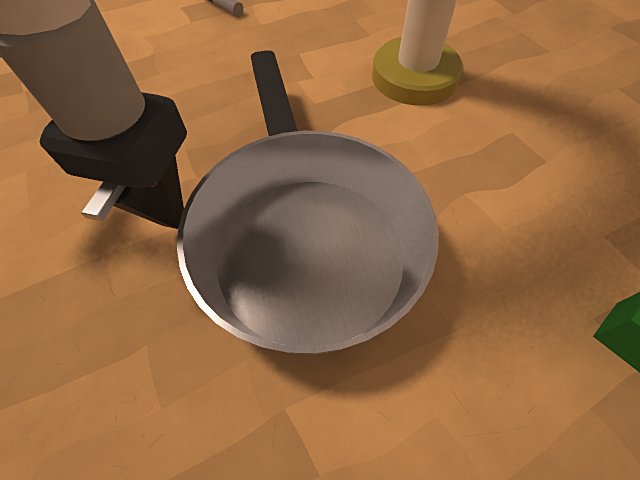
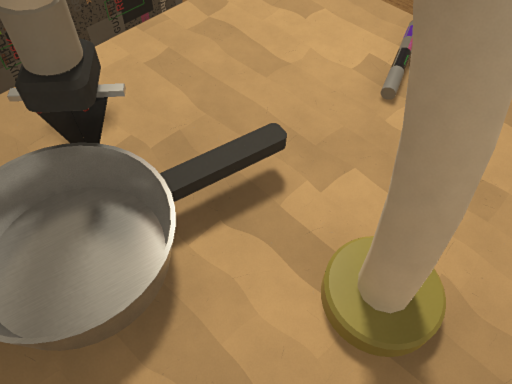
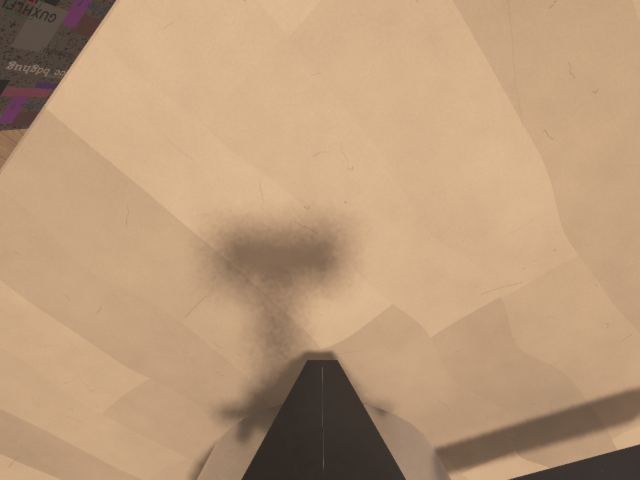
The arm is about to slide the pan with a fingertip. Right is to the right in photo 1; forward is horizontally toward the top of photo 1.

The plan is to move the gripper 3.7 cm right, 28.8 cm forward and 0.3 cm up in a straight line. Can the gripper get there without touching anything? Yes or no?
Yes
